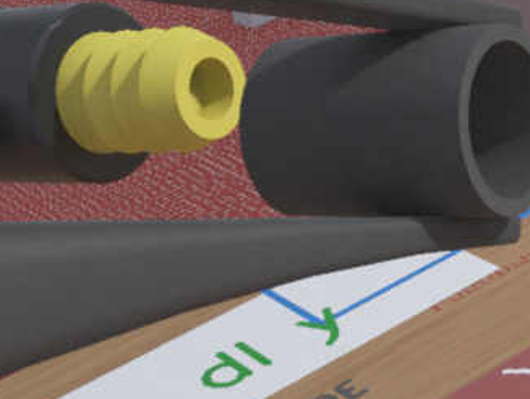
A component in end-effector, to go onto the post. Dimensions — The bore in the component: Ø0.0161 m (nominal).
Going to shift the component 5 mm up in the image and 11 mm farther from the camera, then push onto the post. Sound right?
No. Swing the component's tail end 2.9° closer to the camera, pivoting on its leading end. Then make that move, and slide it straight on.
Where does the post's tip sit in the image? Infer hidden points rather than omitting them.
(211, 89)
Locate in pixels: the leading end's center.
(294, 127)
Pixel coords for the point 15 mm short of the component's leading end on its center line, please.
(409, 123)
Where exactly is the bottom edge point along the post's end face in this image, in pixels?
(213, 138)
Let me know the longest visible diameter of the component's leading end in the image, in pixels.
178
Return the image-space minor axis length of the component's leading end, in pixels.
110
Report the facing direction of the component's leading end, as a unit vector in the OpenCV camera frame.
[-0.86, 0.02, 0.51]
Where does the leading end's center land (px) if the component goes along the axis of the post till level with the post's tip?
(146, 130)
